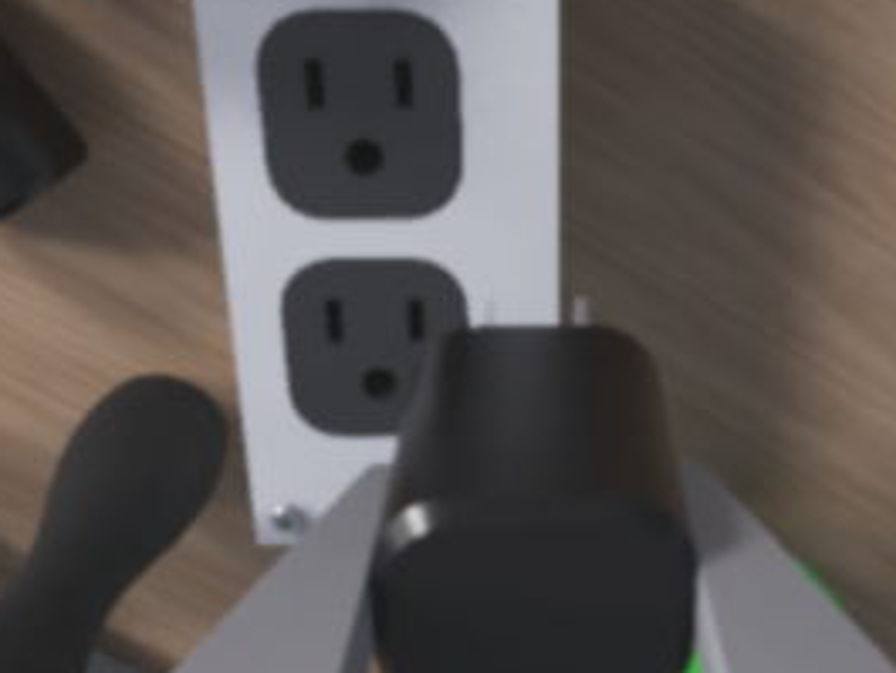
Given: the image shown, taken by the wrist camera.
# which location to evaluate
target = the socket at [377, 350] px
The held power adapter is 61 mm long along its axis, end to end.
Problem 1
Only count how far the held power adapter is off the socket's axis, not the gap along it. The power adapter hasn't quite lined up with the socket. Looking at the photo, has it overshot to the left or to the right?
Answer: It has overshot to the right.

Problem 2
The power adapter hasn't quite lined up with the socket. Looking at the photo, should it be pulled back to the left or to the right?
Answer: It should be pulled back to the left.

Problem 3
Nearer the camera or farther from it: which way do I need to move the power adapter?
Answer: Farther from it.

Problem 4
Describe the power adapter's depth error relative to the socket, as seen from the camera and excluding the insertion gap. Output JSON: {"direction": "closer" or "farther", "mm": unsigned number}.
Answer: {"direction": "closer", "mm": 11}

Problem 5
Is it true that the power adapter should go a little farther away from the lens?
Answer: Yes
